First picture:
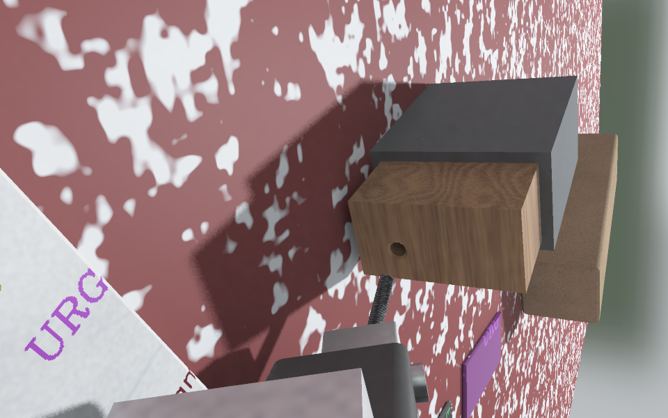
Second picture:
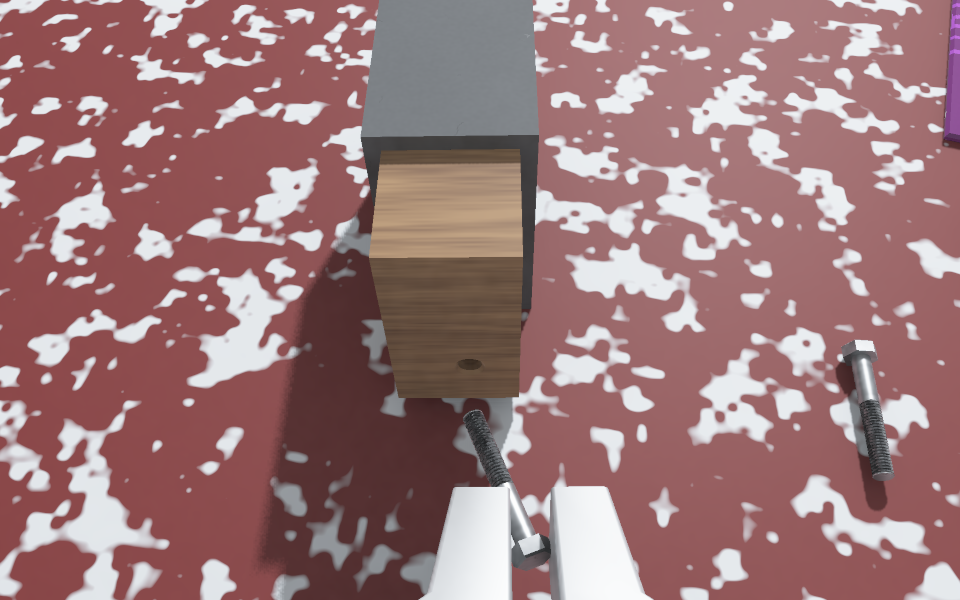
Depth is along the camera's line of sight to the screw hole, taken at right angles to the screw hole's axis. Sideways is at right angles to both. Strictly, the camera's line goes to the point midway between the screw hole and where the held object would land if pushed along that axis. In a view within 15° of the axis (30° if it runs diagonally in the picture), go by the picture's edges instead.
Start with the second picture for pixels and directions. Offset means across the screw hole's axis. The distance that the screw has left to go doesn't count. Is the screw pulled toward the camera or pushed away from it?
pulled

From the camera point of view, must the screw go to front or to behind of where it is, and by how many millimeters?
To behind, 1.0 mm

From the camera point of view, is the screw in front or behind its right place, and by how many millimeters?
In front, 1.0 mm

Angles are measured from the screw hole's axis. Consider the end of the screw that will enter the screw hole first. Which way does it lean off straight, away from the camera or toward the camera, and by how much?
Away from the camera, 5°

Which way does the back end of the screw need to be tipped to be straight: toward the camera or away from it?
The back end needs to be tipped away from the camera.

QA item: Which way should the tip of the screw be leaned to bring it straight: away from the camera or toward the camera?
The tip should be leaned 5° toward the camera.

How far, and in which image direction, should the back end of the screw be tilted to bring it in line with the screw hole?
21° to the left
